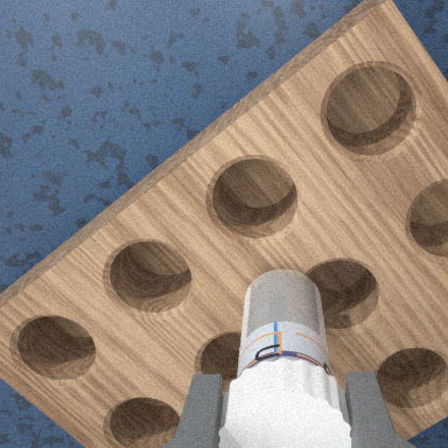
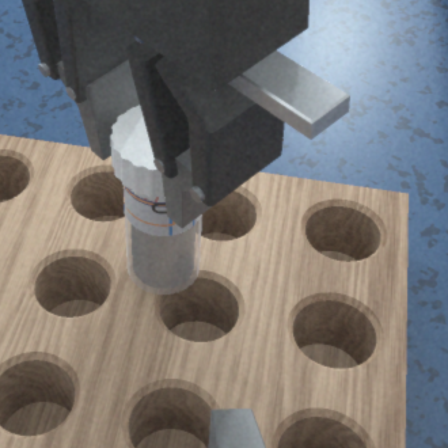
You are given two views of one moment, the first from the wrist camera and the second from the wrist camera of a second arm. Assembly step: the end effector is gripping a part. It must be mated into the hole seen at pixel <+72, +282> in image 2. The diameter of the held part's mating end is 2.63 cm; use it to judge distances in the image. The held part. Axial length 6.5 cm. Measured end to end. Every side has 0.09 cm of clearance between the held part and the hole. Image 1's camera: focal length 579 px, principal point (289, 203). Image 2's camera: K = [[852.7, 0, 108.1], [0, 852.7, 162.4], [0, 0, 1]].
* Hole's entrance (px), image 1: (237, 367)
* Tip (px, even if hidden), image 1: (282, 301)
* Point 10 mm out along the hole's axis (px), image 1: (236, 385)
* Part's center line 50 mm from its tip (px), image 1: (284, 401)
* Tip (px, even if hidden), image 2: (163, 267)
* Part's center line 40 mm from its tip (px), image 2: (163, 190)
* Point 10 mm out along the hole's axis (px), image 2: (70, 264)
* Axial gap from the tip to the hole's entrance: 2 mm
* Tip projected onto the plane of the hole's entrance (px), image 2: (163, 270)
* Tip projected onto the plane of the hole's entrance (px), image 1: (282, 298)
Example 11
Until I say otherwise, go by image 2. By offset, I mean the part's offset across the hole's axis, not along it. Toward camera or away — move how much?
3 mm toward the camera.
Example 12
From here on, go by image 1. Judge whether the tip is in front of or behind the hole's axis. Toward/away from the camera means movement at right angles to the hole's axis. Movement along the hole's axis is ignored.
In front
